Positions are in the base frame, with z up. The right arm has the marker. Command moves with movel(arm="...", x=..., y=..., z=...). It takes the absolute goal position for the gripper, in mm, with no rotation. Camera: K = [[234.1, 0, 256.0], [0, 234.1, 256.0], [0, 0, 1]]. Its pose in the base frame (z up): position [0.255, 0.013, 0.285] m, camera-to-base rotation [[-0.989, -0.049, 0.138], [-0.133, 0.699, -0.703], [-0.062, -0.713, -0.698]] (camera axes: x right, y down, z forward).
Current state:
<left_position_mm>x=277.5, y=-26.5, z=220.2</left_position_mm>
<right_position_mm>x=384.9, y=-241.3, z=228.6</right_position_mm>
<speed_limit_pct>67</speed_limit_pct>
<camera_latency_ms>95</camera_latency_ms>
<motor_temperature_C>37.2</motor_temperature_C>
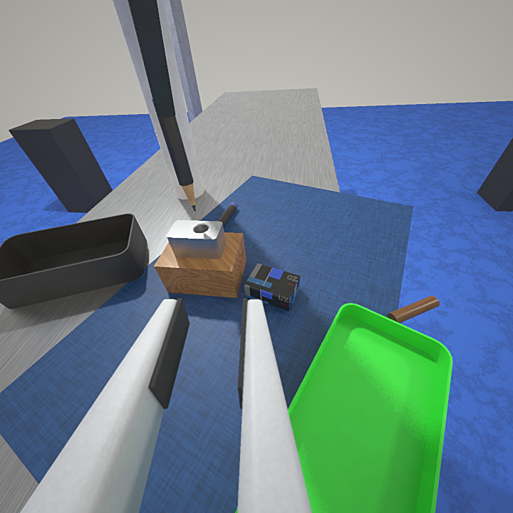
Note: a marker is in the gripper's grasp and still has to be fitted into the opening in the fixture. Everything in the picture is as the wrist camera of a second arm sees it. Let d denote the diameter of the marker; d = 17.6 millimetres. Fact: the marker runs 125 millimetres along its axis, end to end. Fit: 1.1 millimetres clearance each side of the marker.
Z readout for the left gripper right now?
220.2
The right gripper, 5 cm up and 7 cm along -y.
movel(arm="right", x=384.9, y=-311.3, z=278.6)
